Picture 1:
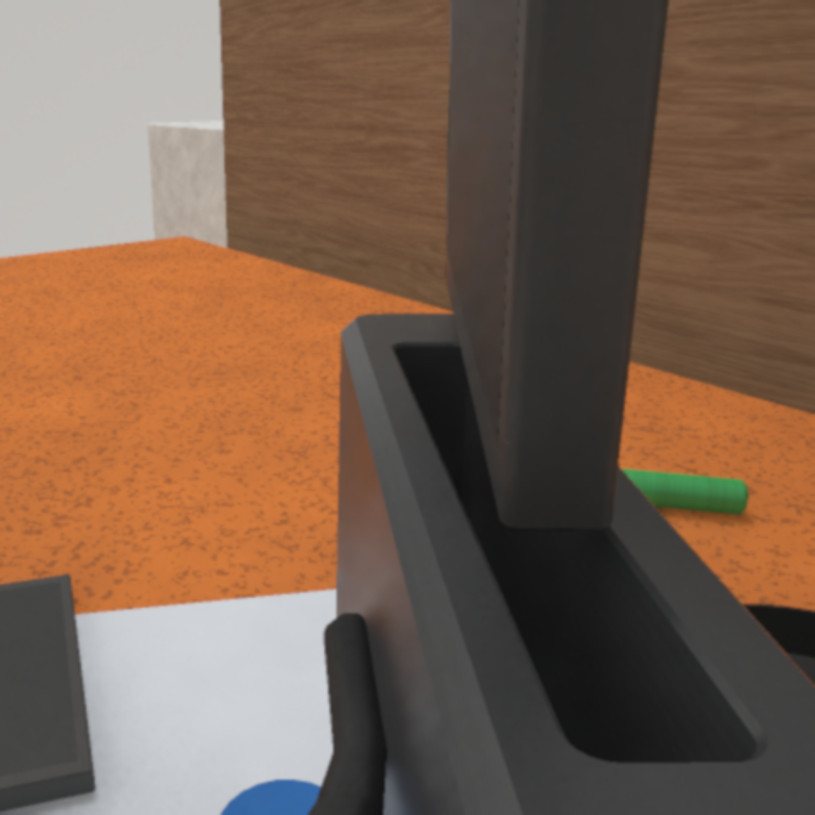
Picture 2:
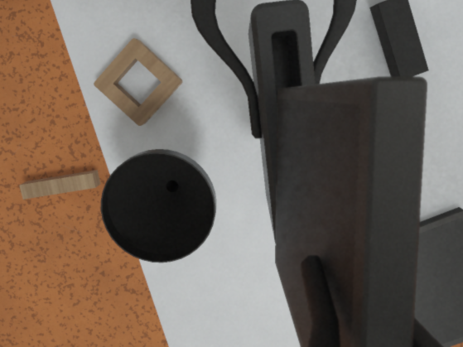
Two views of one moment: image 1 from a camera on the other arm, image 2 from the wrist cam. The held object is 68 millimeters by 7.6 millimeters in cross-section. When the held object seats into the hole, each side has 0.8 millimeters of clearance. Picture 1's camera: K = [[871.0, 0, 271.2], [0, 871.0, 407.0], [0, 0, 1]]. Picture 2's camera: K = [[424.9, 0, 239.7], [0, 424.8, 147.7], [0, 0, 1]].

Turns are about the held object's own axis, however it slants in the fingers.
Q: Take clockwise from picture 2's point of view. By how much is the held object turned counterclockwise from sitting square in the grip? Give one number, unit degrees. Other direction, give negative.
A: -0.8
